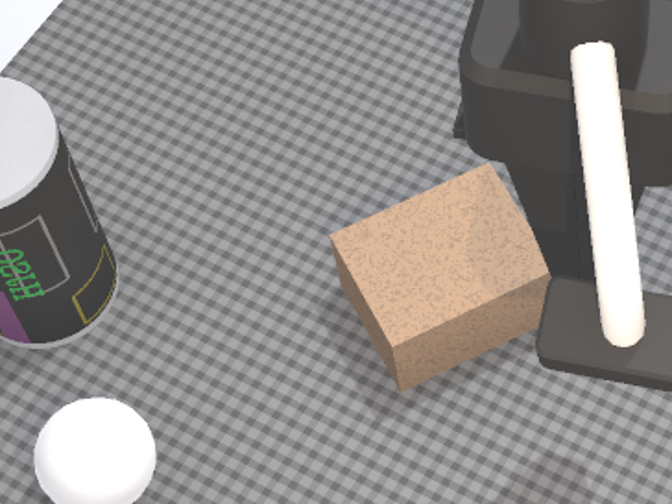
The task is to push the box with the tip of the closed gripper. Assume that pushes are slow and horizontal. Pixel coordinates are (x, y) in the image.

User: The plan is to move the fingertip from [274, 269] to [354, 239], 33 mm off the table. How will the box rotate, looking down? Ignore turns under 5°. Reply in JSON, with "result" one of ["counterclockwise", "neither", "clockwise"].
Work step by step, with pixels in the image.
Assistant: In the image, it goes mostly right.
The center of mass is at [445, 276]. Projected to the push's height, it's at [443, 264].
The push's line passes above the center of mass.
Pushing right, above the center of mass, turns it clockwise.
Answer: {"result": "clockwise"}
